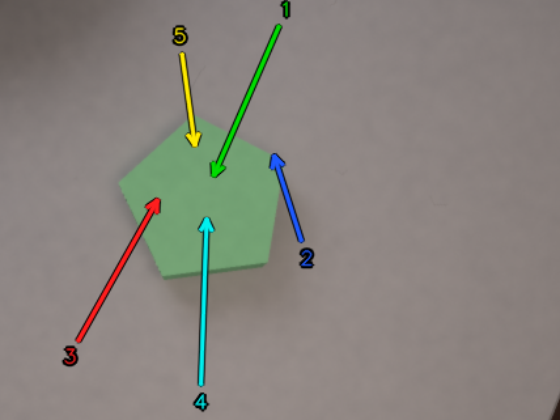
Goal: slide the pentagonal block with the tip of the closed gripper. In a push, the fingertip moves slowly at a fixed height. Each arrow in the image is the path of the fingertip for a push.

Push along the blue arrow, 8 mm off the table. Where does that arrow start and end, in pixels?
From (301, 240) to (274, 156)

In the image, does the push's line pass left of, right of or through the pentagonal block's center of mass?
Right of it

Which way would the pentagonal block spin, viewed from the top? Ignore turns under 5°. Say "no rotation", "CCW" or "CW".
CCW
